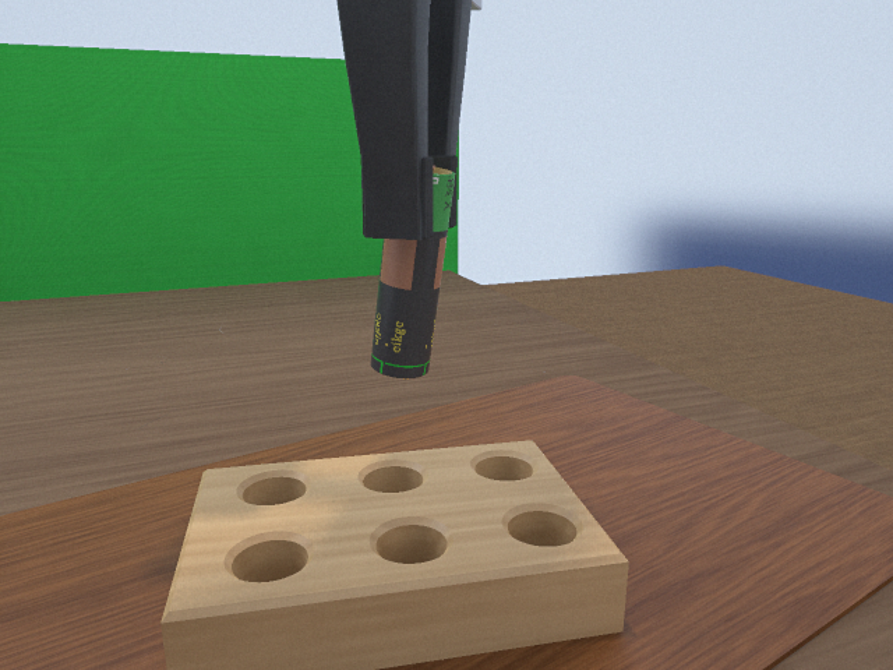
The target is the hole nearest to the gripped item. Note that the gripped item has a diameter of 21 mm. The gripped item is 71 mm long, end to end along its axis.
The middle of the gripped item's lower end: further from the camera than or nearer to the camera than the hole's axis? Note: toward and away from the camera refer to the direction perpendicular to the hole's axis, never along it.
nearer

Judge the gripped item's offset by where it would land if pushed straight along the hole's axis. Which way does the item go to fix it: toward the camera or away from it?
Away from the camera, 5.1 mm.

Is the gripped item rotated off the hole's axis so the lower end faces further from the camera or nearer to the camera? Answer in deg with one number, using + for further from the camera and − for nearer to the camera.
+4.7

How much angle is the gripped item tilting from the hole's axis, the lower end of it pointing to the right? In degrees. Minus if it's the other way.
-7.1

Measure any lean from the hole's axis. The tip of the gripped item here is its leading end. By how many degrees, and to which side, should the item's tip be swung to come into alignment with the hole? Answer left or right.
7.1 degrees, right
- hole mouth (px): (393, 475)
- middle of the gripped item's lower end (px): (399, 367)
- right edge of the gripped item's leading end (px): (428, 369)
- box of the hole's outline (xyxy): [362, 461, 423, 490]
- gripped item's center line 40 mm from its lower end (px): (412, 258)
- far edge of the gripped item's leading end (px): (399, 356)
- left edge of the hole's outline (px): (362, 476)
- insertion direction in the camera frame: [0.00, 0.96, 0.27]
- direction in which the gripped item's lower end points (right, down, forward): [-0.13, 0.93, 0.34]
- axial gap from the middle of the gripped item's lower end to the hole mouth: 45.2 mm
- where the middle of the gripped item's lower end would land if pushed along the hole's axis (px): (401, 481)
